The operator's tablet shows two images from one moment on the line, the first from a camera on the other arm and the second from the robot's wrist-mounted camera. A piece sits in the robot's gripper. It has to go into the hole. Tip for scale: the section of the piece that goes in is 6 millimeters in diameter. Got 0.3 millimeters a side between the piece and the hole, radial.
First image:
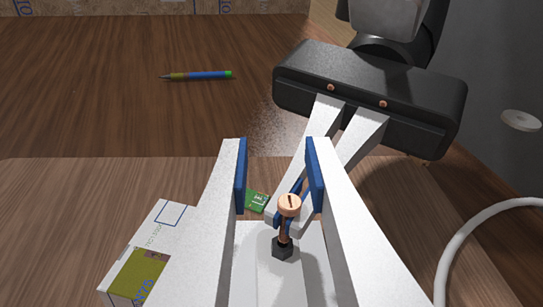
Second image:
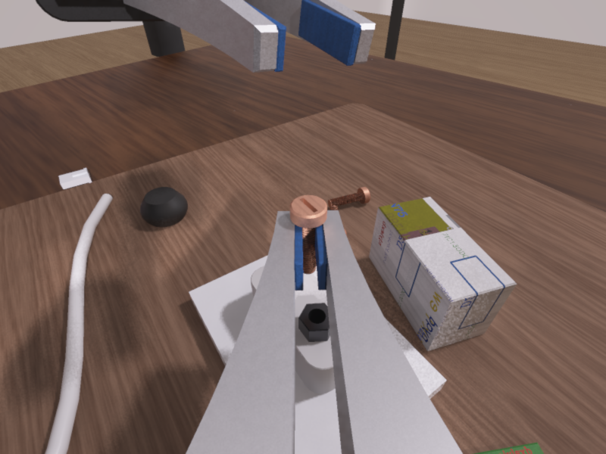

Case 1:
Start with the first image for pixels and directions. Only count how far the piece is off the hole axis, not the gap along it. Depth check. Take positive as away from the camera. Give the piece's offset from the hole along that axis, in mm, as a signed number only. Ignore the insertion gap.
-9
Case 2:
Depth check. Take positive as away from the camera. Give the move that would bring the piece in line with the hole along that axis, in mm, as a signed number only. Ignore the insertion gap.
+9
